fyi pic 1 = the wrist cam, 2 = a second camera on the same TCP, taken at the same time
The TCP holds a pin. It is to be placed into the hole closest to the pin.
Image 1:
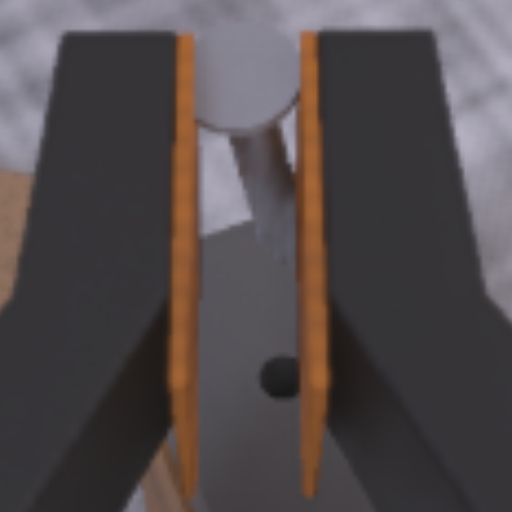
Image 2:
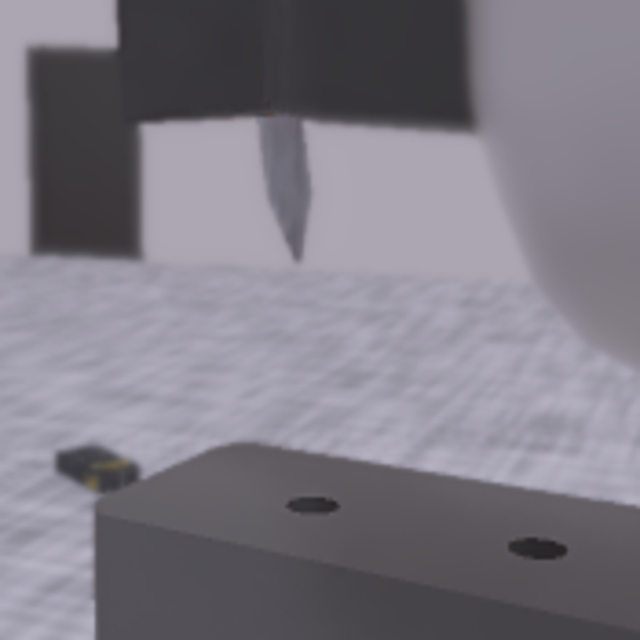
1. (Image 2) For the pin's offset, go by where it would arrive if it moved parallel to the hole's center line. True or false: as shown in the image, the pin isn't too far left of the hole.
False
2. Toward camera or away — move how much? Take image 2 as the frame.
2 mm toward the camera.
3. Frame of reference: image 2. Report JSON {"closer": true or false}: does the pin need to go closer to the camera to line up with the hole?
{"closer": true}
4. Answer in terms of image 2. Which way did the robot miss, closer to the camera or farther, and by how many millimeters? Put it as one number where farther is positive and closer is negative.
+2 mm
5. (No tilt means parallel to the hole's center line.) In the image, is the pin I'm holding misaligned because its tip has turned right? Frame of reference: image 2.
Yes
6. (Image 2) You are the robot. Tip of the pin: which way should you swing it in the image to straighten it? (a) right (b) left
b
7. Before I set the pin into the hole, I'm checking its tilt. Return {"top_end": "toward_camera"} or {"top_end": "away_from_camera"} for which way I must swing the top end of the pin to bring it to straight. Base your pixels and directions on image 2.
{"top_end": "away_from_camera"}
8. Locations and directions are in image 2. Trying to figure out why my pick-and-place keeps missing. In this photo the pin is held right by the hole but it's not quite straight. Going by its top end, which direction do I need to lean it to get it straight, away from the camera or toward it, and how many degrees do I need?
Away from the camera, 5°
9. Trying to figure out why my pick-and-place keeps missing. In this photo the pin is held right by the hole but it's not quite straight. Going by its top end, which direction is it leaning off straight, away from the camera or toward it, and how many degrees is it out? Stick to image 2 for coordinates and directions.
Toward the camera, 5°
